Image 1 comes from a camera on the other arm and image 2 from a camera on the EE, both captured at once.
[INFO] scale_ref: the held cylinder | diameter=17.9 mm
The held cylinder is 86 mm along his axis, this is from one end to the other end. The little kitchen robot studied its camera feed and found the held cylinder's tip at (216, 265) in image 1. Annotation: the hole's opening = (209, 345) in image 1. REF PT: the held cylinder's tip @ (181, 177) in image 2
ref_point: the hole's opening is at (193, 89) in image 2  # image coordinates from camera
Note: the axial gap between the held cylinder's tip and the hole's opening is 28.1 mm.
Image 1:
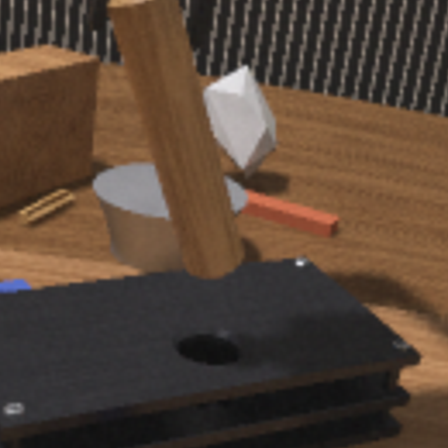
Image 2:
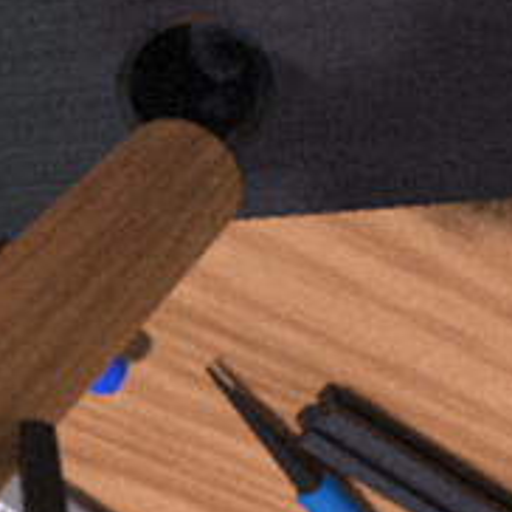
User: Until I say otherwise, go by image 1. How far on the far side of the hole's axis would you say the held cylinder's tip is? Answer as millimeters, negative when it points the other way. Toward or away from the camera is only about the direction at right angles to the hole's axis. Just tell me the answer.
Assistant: -1.7
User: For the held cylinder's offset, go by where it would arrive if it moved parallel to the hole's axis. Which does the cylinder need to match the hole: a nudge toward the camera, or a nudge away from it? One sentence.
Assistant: It needs a nudge away from the camera.
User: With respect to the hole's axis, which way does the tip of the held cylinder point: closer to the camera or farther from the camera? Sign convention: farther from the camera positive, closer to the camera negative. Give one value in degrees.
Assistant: 7
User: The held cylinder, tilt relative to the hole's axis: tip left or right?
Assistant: right
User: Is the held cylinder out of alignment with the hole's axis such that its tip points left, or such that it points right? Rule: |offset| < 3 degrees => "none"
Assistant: right
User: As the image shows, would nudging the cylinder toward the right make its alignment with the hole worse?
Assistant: No
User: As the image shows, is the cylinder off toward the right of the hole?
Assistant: No
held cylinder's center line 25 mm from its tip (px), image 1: (195, 192)
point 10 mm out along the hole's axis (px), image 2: (194, 116)
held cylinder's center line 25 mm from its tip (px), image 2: (107, 254)
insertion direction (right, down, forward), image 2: [0.16, -0.52, 0.84]
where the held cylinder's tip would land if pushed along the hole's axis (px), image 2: (181, 96)
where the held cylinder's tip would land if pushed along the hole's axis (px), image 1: (205, 347)
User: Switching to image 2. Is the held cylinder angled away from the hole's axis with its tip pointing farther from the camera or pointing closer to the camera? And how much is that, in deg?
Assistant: 3 degrees farther
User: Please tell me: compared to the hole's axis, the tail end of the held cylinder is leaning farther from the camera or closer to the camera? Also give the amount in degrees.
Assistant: 3 degrees closer
